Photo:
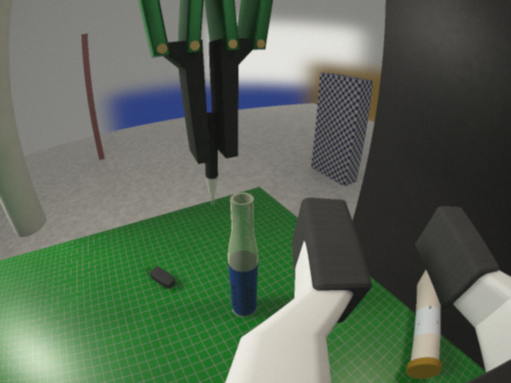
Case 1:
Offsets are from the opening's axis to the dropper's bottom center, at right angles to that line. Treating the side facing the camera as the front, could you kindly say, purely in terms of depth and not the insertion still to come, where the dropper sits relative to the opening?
In front of it
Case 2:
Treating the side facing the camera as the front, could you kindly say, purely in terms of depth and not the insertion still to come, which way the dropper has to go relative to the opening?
Toward the back
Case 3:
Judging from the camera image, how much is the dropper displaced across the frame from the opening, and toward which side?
19.8 mm toward the left
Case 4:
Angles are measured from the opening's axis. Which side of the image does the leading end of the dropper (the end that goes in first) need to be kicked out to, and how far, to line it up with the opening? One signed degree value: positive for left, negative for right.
-2°
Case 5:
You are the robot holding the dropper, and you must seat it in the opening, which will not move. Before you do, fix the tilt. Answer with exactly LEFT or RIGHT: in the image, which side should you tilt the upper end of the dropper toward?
LEFT
